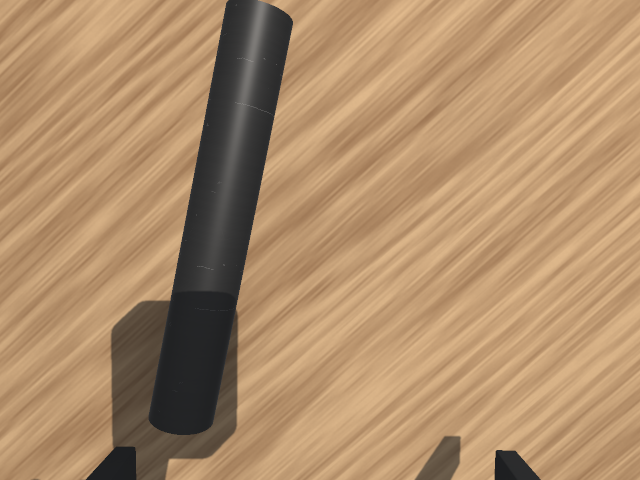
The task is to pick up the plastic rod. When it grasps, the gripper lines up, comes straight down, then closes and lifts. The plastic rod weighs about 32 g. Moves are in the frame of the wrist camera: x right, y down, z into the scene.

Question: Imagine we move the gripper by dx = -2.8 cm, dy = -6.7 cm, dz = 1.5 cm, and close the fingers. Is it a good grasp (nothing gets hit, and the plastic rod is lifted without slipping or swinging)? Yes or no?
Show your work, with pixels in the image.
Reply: Open fingertips: [62, 218] and [383, 222]
Their height above the table: 0.6 cm
Way in: clear.
The fingers overlap it by 1.3 cm from their tips.
Width at the pads: 2.1 cm
Once gripped, the pads press on it about 10° from head-on.
Weight: about 32 g
Center of mass: [219, 223], 0.1 cm horizontally from the middle of where it's gripped
The pads can hold that.
Answer: Yes

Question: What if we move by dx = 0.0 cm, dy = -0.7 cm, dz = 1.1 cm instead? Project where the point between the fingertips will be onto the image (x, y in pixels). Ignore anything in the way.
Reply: [316, 422]

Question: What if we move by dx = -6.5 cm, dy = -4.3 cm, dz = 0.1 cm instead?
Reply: [76, 306]
